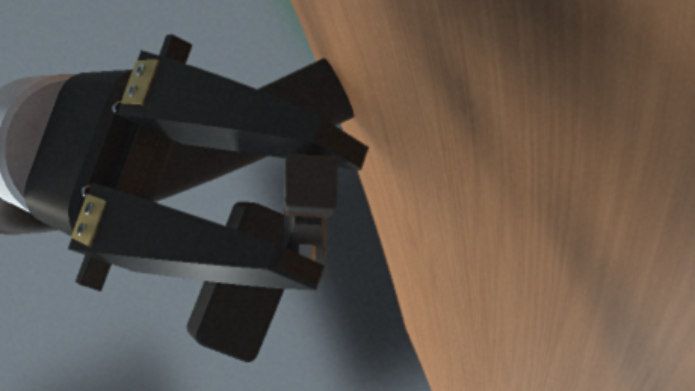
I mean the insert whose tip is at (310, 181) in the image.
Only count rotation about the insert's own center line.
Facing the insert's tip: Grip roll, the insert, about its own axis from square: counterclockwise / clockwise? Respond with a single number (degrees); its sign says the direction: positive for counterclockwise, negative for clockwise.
19
